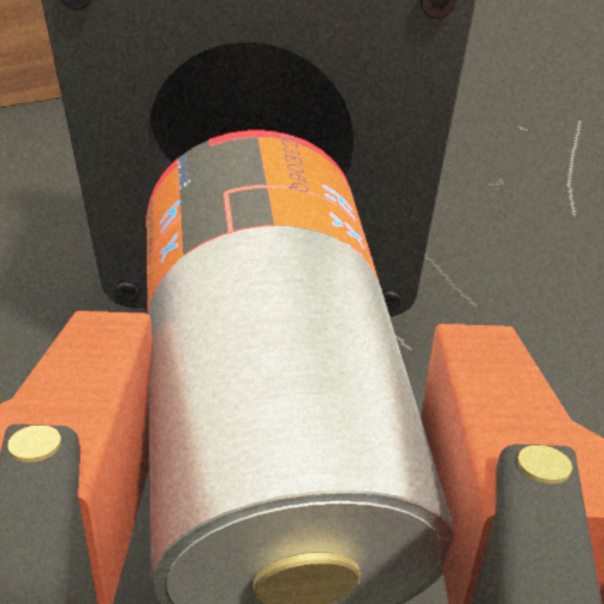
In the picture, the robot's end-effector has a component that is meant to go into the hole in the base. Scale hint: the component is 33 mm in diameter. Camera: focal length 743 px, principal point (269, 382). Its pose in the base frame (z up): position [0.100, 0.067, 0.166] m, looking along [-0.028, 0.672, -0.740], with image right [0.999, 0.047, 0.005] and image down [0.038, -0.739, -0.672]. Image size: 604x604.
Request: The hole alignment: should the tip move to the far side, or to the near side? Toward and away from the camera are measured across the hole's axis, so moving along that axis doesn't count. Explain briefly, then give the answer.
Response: Tip at (250, 222), hole at (250, 145)
Gap along the axis ≈ 13.2 mm
Pushed straight in, it lands at (255, 176)
Its miss has a component of 30.2 px to the far side
Scale that way ≈ 5.26 px/mm
Offset = 30.2 / 5.26 = 5.7 mm
Final answer: near side
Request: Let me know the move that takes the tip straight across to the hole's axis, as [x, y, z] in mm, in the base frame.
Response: [-0.8, 0.0, 5.9]
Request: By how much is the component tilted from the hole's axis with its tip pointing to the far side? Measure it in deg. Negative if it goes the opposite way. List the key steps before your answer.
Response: If it were straight, the component would be seen about 36° from end-on
It's seen about 38° from end-on
Its back end leans 38 - 36 = 2° to the far side, so its tip points to the near side
Final answer: -2
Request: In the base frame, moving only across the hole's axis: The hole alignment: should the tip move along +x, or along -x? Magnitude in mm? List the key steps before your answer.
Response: Move right ≈ -1.5 mm, along [0.99, 0.00, -0.11]
Move to the far side ≈ -5.7 mm, along [-0.11, 0.00, -0.99]
x: -1.5 × 0.99 + -5.7 × -0.11 = -0.9 mm
Final answer: -x, 0.9 mm
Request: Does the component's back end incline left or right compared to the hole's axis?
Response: right
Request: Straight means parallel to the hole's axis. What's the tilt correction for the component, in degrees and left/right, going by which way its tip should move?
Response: 9° right
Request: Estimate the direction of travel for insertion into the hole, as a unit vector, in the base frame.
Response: [0.00, 1.00, 0.00]
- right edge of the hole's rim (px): (351, 158)
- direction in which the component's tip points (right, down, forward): [-0.11, -0.76, 0.64]
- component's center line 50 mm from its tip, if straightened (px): (223, 481)
